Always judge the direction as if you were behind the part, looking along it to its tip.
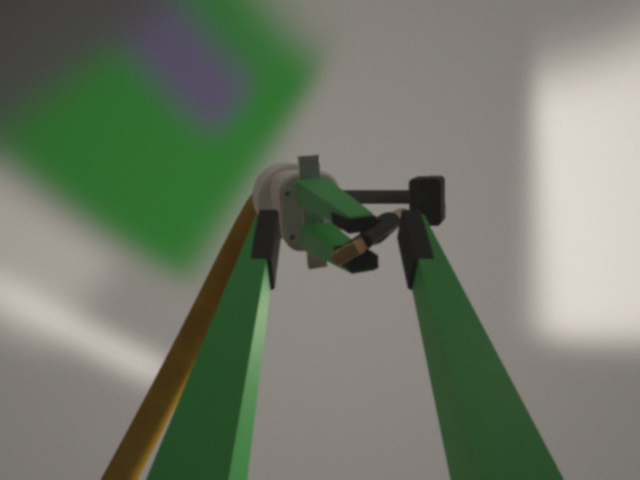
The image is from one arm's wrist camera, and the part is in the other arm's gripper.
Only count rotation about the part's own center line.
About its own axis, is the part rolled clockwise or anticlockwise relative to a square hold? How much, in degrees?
29° clockwise
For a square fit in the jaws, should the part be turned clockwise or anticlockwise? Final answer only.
Anticlockwise
